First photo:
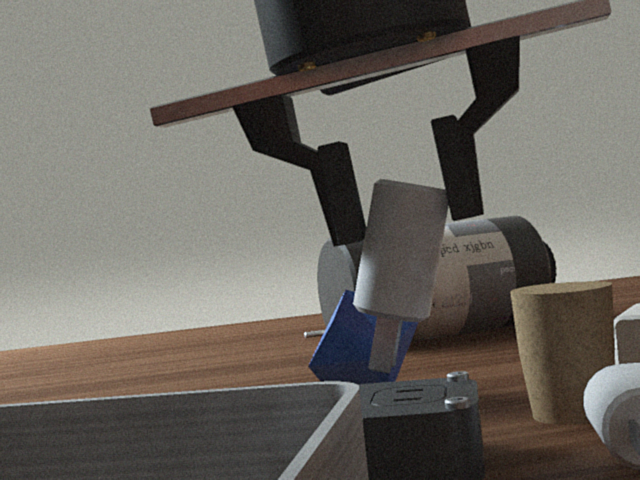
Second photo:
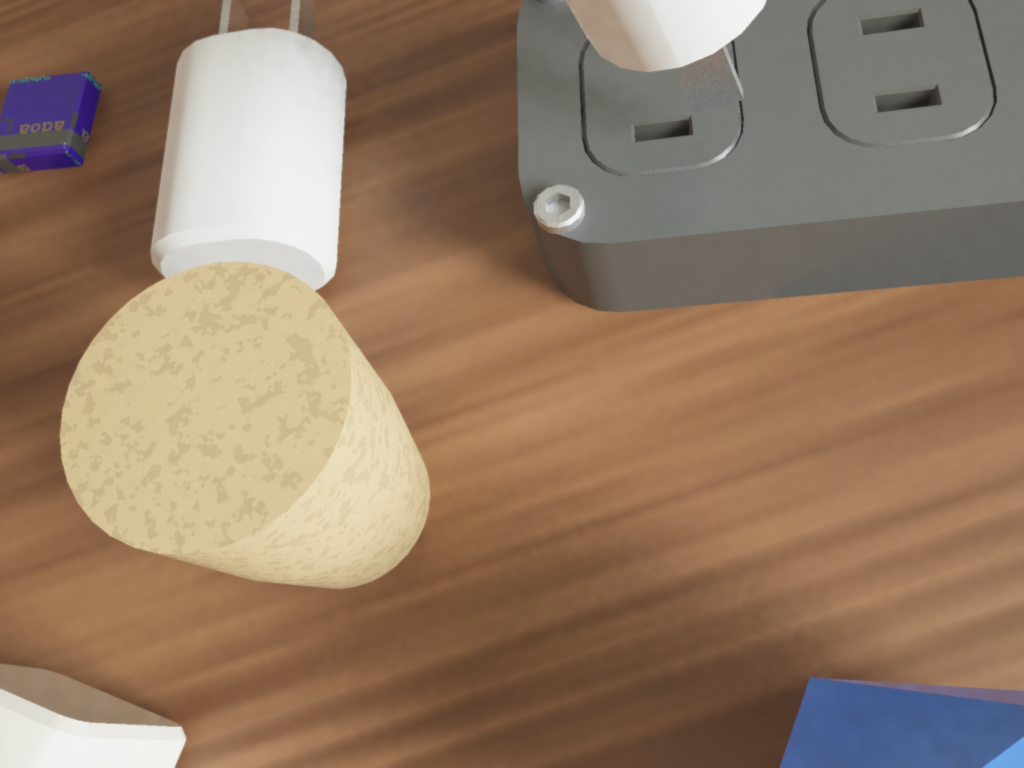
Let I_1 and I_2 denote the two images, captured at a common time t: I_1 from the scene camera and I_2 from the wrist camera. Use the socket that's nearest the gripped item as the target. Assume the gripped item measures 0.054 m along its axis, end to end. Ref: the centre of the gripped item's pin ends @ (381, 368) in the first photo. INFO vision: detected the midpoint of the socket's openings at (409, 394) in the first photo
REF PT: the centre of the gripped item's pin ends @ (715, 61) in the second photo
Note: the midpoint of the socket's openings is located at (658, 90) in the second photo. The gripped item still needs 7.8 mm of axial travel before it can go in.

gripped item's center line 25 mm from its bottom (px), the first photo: (396, 284)
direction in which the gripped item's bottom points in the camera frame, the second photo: [0.44, 0.32, 0.84]
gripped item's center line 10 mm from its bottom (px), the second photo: (694, 9)
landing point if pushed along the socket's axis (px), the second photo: (714, 101)
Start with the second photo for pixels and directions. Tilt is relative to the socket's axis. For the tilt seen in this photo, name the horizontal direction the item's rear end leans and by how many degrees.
Left, 15°
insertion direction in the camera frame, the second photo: [0.19, 0.37, 0.91]
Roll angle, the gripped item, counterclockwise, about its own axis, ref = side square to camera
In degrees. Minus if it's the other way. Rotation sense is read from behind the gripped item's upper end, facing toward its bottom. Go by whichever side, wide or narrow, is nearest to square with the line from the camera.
-15
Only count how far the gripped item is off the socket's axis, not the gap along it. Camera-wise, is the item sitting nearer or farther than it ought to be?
nearer
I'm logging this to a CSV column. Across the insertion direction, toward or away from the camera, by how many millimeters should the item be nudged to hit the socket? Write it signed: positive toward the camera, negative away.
-2.6
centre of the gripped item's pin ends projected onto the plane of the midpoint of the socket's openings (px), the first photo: (384, 394)
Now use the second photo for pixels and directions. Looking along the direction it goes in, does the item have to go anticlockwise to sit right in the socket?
Yes
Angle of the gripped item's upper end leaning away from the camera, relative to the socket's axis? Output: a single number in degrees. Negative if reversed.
-2
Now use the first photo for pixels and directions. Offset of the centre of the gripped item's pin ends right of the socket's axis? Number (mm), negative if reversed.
-7.1
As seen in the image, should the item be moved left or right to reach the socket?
Right
